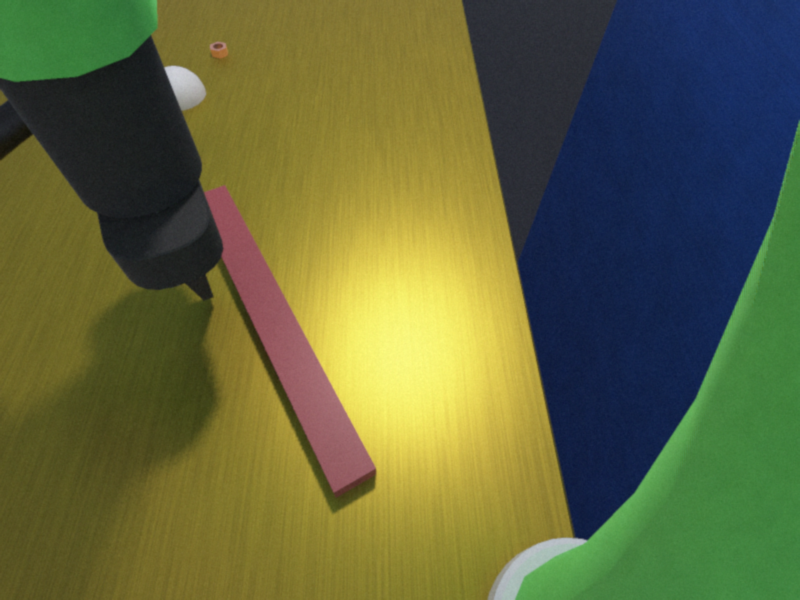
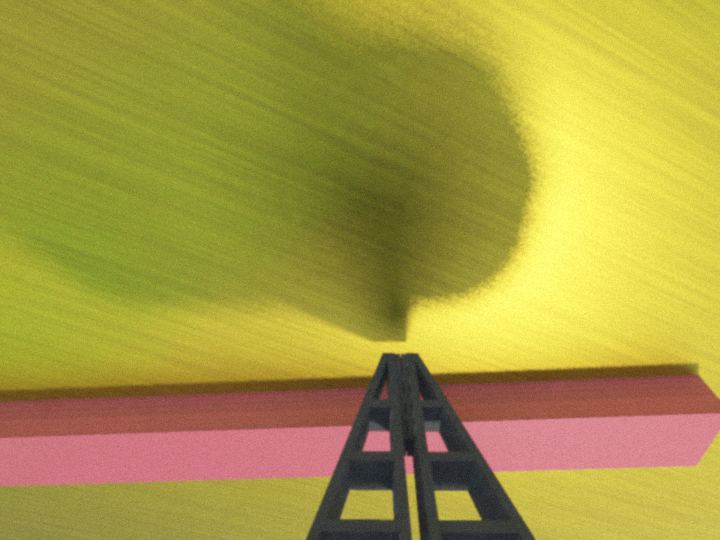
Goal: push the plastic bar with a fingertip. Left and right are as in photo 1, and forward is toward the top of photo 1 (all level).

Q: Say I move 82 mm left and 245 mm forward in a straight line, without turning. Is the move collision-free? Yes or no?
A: No
